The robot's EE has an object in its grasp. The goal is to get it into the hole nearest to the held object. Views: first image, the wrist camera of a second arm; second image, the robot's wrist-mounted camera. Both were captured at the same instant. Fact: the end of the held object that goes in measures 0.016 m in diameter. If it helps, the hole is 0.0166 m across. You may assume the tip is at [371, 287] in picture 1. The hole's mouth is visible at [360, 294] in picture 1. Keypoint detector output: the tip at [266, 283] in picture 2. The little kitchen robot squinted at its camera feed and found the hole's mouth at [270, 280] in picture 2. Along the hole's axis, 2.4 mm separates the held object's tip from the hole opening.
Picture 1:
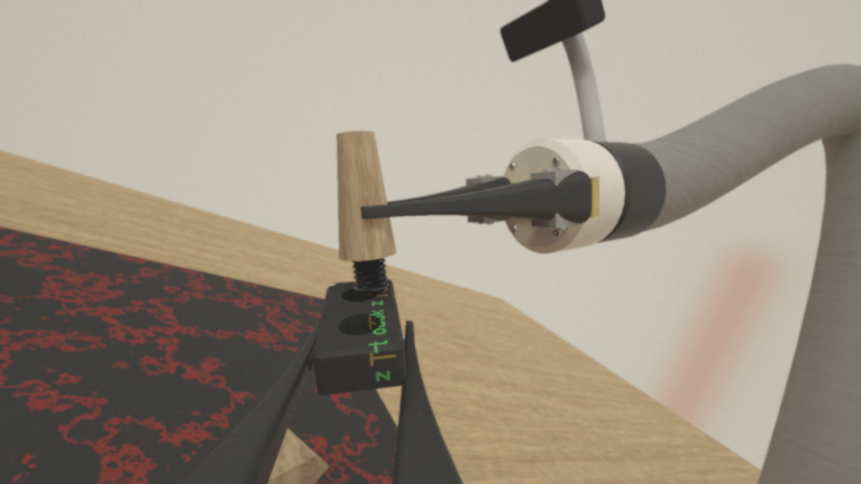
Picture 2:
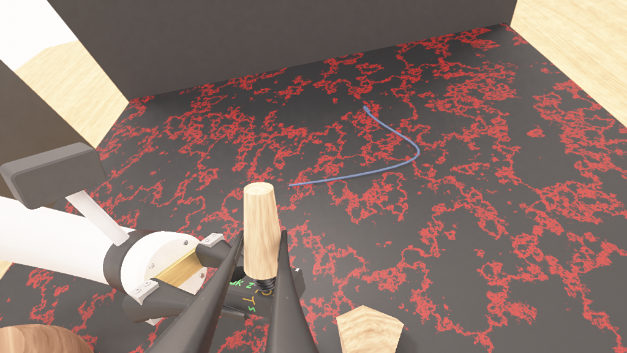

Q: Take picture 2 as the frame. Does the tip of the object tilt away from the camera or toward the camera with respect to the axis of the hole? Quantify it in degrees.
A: 5 deg away
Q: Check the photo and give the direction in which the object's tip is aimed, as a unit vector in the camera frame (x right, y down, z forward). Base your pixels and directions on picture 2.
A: [-0.01, 0.92, 0.40]
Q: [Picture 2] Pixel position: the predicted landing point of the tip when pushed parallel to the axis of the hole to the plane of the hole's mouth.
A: [266, 285]
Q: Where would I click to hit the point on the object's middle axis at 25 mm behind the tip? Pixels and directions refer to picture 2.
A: [263, 252]
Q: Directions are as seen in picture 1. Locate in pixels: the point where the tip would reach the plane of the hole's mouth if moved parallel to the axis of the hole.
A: [371, 292]
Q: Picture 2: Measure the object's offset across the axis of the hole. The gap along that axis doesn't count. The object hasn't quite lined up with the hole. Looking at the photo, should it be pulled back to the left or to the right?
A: It should be pulled back to the right.
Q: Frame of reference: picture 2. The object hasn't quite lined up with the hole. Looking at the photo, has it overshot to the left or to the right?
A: It has overshot to the left.
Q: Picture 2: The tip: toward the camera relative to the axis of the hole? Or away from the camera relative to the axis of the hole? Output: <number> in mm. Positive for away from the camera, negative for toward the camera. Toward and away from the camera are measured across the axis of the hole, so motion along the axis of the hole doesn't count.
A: -4.5
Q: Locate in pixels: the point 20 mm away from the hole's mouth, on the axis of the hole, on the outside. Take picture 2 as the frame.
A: [263, 255]
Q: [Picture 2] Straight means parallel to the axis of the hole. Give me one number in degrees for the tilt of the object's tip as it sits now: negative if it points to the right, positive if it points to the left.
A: +8°
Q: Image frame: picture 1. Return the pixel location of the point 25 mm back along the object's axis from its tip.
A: [365, 234]
